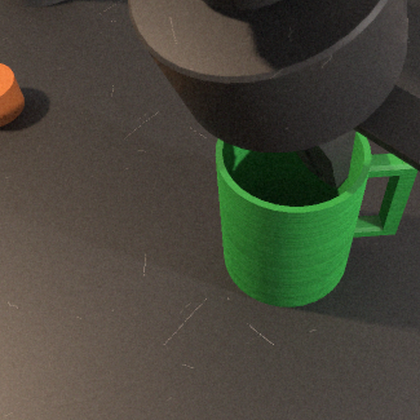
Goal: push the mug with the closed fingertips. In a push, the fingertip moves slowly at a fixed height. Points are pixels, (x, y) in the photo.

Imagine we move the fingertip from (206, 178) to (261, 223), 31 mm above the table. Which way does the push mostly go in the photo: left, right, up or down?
right

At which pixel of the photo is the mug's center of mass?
(298, 212)

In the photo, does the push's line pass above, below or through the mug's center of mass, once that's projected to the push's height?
Below it

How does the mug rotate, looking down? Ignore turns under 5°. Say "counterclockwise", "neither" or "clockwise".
counterclockwise
